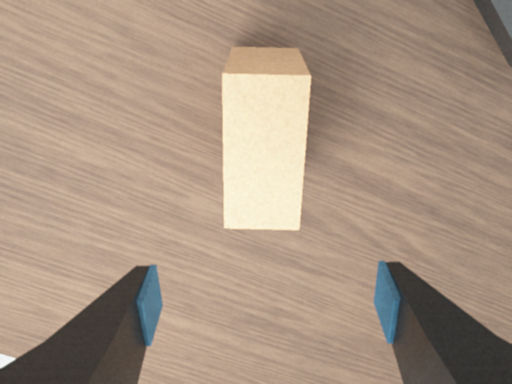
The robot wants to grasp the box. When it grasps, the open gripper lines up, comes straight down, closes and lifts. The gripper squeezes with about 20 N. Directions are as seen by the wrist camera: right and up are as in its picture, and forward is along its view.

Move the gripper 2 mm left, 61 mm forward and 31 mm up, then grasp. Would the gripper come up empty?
Yes.
